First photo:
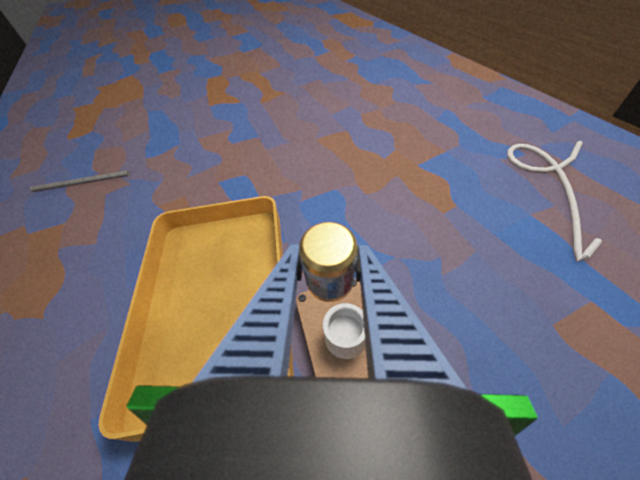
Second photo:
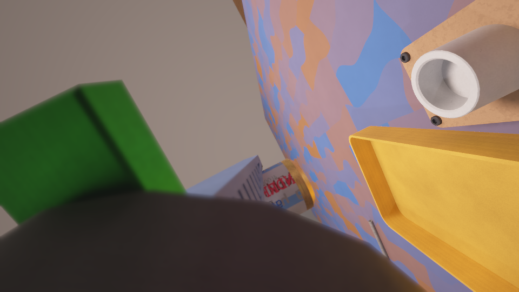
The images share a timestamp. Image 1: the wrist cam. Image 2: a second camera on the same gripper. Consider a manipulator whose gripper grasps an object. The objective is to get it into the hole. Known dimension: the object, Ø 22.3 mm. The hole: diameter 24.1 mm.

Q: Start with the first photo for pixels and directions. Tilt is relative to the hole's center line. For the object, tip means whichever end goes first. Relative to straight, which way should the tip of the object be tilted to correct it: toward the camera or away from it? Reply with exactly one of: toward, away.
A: toward
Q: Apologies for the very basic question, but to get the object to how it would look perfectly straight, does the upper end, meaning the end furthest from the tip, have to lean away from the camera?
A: Yes
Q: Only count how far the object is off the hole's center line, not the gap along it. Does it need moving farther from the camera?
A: Yes.
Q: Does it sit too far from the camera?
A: No.
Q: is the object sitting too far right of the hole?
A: no
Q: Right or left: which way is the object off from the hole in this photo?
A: It's off to the left.
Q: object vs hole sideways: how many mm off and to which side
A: 7.6 mm, left
